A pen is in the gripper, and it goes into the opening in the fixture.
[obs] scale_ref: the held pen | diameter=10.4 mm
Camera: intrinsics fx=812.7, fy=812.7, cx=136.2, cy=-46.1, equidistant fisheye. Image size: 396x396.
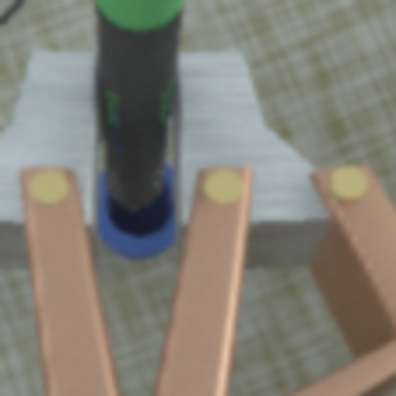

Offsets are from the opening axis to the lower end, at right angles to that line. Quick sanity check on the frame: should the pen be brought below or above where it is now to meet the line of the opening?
Above
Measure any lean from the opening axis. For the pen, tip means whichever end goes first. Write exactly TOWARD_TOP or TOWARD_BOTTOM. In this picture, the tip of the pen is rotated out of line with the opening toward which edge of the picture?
TOWARD_BOTTOM
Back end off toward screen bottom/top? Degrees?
Toward screen top, 11.7°
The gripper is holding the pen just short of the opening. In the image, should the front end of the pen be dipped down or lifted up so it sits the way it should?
up
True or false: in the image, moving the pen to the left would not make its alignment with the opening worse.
False
